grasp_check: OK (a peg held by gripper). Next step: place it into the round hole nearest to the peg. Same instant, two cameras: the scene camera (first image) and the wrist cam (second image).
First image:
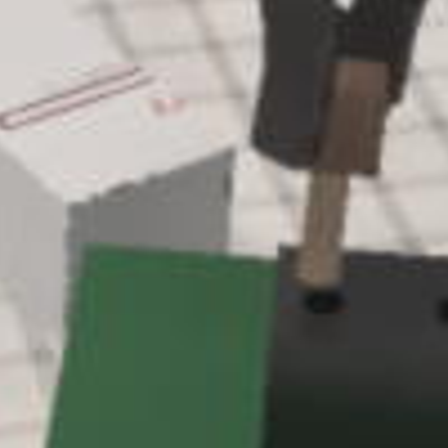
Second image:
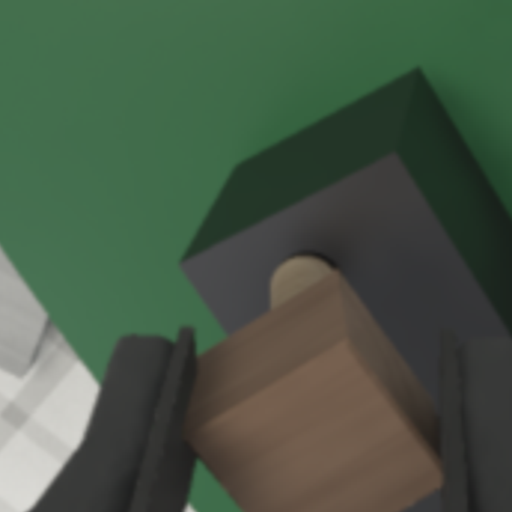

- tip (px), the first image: (317, 281)
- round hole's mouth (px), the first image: (323, 301)
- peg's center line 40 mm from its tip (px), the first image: (340, 86)
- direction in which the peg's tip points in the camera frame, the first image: [-0.12, 0.97, 0.20]
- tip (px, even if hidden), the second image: (304, 285)
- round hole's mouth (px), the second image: (310, 282)
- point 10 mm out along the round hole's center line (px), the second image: (296, 320)
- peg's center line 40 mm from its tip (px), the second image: (318, 450)
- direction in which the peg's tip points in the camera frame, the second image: [-0.10, -0.20, 0.97]
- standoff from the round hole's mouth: 4.0 mm
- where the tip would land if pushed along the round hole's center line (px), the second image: (309, 270)
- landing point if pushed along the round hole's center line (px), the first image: (316, 298)
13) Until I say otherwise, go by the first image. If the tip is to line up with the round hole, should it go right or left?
right
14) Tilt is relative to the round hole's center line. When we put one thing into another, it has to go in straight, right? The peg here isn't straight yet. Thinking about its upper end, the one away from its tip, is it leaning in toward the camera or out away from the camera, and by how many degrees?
Out away from the camera, 12 degrees.
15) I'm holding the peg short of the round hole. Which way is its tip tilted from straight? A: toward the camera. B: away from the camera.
A
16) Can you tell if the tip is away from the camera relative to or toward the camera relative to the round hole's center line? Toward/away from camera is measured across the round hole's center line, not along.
away
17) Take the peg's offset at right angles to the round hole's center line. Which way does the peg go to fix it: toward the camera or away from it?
Toward the camera, 0.8 mm.
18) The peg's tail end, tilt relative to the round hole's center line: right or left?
right
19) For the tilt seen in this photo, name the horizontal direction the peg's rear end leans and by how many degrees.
Right, 2°
